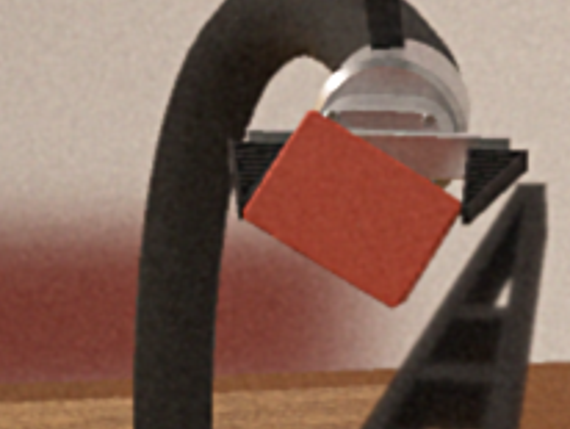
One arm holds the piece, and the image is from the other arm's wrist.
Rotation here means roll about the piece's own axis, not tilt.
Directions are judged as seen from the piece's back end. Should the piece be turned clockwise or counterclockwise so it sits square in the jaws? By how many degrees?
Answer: clockwise, 31°

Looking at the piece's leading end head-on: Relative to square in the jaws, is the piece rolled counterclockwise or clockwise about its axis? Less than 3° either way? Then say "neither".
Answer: clockwise

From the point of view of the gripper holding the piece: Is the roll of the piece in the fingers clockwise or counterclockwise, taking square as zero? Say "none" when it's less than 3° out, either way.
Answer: counterclockwise
